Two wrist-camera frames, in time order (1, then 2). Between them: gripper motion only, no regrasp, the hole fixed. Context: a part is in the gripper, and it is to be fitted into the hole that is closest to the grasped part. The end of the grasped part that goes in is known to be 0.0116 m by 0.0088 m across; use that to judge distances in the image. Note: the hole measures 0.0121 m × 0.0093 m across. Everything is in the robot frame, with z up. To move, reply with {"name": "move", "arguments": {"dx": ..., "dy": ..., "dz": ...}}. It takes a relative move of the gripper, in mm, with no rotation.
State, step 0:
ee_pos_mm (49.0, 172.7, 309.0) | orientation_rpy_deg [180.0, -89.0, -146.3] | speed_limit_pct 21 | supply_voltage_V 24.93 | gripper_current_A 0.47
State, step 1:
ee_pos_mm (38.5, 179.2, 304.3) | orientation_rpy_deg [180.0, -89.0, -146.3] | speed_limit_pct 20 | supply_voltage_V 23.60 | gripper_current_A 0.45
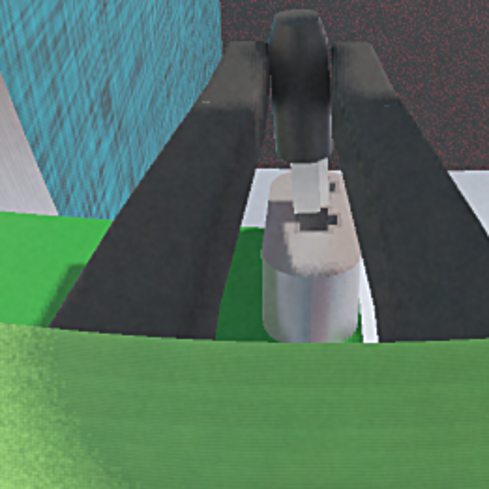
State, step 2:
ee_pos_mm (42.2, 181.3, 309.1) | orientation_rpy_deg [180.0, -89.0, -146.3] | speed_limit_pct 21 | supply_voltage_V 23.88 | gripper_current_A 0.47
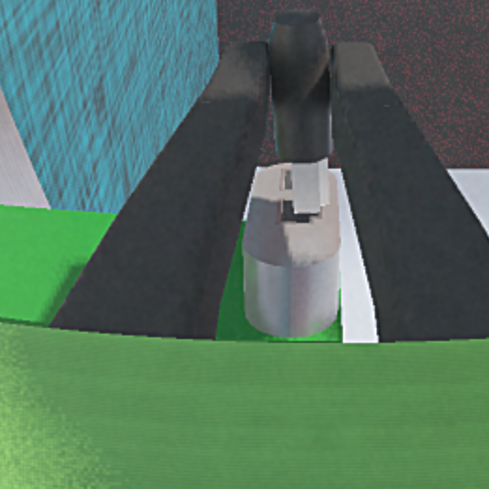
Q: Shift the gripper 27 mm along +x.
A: {"name": "move", "arguments": {"dx": 27.0, "dy": 0.0, "dz": 0.0}}
